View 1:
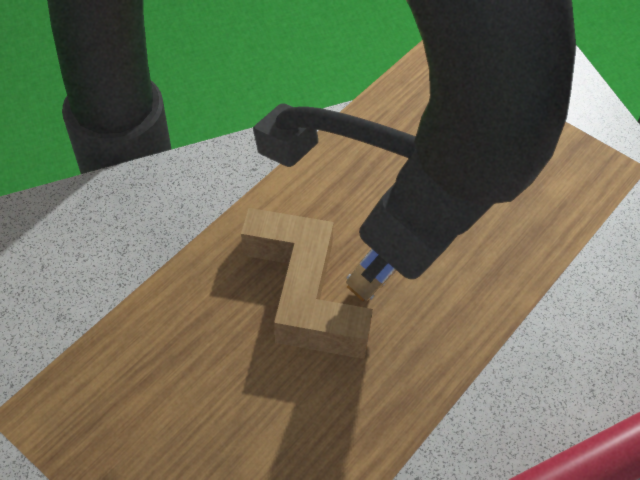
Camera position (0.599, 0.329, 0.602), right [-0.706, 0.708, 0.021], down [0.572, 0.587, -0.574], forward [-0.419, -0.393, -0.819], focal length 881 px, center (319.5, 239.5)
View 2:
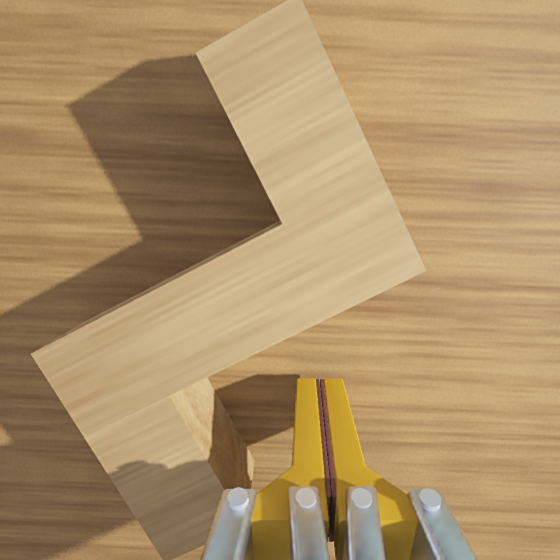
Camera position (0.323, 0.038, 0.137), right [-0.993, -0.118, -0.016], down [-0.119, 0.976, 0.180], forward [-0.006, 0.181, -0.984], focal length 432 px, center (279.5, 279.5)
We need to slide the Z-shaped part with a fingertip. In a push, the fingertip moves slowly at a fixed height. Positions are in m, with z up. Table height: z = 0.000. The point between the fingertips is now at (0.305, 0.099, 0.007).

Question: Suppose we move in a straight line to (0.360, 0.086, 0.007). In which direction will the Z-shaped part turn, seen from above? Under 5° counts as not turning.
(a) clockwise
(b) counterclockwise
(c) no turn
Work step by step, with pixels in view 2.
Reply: The push goes from (318, 400) to (153, 340).
In view 2, it goes mostly left.
The center of mass is at (231, 299). Projected to the push's height, it's at (234, 293).
The push's line passes below the center of mass.
Pushing left, below the center of mass, turns it clockwise.
Answer: a

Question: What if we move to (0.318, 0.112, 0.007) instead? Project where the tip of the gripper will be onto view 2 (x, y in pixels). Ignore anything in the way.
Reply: (273, 430)
